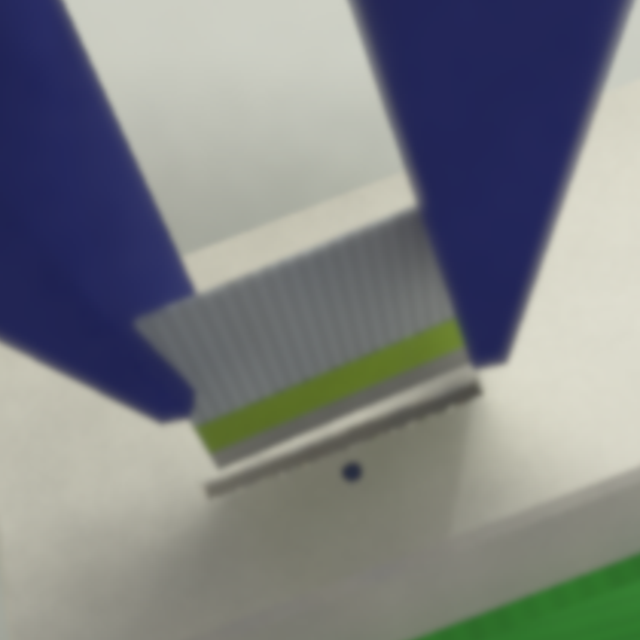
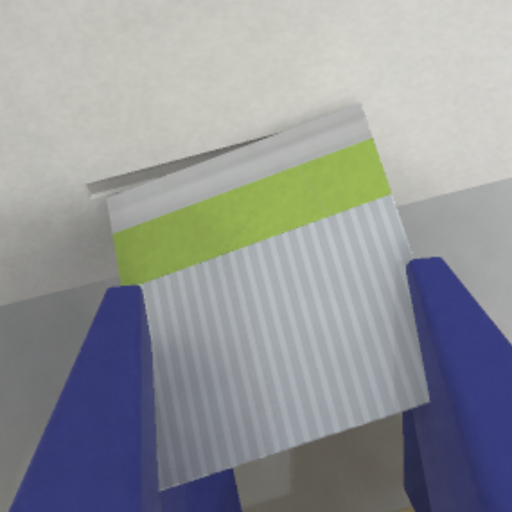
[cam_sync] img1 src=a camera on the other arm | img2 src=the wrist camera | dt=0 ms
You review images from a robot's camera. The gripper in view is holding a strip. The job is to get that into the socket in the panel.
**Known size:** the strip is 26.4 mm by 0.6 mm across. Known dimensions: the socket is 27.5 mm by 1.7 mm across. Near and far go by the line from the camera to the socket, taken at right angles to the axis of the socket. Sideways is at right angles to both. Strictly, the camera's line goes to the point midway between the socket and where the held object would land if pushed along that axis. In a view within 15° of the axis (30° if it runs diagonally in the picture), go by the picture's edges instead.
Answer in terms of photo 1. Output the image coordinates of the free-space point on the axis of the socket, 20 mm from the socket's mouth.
[277, 306]
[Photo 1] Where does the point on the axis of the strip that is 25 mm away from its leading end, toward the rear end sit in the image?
[309, 277]
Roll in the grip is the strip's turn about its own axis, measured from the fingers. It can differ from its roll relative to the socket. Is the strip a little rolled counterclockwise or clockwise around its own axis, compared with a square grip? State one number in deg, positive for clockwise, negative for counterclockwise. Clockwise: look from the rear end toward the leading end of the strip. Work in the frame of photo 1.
-17.9
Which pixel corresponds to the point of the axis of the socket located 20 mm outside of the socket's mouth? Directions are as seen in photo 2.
[236, 329]
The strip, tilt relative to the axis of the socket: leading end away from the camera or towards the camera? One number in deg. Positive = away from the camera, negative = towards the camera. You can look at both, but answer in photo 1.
12.8
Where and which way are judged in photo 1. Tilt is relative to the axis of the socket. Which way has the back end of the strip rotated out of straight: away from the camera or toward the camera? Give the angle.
Toward the camera, 12.8°
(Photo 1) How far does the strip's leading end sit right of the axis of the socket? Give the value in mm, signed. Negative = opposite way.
1.7
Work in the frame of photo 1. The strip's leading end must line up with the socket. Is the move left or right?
left
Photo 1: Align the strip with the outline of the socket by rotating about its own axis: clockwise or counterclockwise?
clockwise
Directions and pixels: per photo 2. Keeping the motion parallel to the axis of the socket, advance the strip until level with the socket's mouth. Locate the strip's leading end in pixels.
[230, 142]
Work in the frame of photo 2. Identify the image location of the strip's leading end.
[232, 152]
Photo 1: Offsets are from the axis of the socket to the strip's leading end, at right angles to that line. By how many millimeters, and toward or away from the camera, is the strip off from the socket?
1.5 mm away from the camera.
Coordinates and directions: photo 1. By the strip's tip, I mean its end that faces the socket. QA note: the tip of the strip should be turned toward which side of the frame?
Right
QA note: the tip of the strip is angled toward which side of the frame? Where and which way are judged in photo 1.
Left
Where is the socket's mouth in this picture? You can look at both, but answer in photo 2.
[219, 156]
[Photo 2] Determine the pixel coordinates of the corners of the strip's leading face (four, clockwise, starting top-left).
[110, 196], [355, 104], [357, 107], [113, 199]
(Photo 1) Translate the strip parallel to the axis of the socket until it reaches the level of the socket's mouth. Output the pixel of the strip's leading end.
[352, 420]
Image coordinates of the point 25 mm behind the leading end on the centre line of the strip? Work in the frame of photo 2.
[294, 403]
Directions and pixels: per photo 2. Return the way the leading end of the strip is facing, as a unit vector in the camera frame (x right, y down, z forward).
[-0.21, -0.79, 0.57]
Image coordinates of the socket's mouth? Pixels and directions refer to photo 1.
[341, 440]
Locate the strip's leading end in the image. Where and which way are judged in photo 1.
[349, 412]
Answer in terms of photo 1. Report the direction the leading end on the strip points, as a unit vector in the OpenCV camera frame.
[0.07, 0.36, 0.93]
